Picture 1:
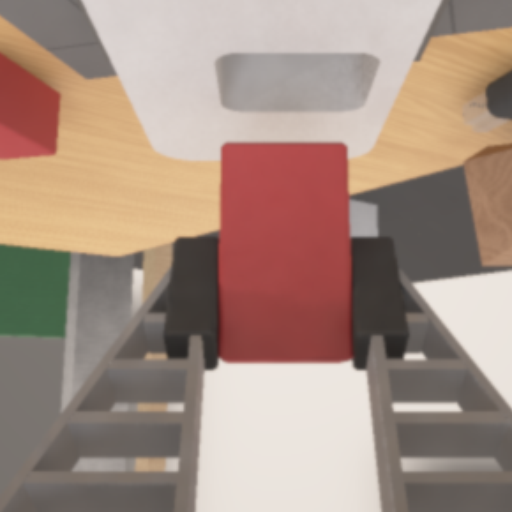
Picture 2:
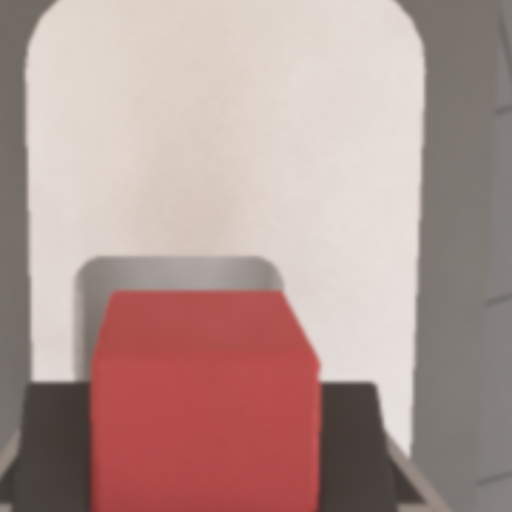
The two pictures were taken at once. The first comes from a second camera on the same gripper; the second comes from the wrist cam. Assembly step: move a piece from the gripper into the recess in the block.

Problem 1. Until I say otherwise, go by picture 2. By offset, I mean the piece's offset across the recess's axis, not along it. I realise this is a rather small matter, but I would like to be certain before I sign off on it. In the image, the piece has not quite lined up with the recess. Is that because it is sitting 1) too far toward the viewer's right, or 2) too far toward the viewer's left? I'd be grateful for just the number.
1
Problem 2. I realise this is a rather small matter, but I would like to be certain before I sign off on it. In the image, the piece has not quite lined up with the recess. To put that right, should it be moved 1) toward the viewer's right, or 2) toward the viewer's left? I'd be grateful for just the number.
2
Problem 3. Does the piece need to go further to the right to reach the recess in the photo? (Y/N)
N
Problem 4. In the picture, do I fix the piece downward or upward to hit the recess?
Fix it downward in the picture.
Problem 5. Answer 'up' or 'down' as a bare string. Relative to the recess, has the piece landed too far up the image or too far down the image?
up
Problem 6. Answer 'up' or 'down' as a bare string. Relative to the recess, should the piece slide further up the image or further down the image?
down
